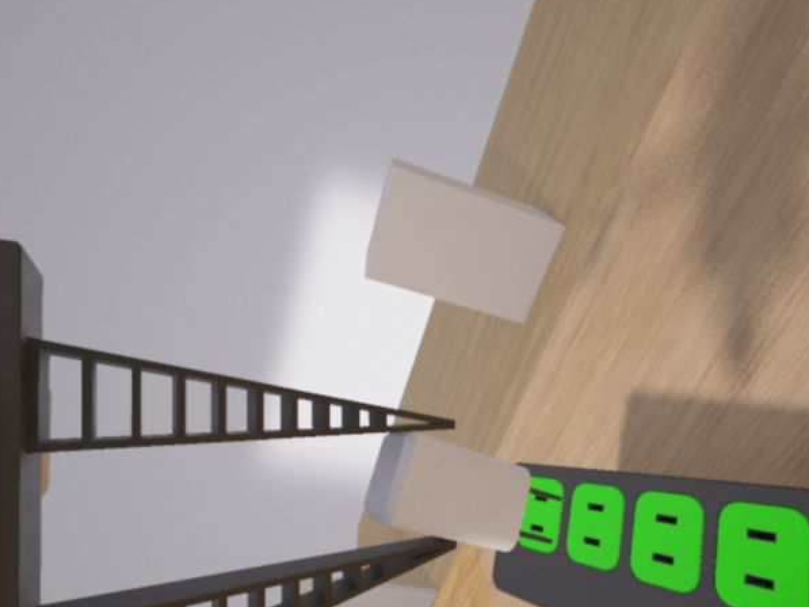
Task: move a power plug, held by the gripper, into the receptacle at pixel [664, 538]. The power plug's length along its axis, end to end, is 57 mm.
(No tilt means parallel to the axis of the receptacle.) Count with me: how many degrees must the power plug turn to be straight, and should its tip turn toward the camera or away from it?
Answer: 3 degrees, away from the camera.
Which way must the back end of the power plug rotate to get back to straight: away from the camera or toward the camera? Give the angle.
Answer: Toward the camera, 3°
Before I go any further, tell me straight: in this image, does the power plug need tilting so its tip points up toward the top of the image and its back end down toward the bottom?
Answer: Yes
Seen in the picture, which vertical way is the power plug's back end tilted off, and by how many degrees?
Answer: Up, 4°
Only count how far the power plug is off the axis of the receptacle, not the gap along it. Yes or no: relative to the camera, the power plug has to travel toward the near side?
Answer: Yes
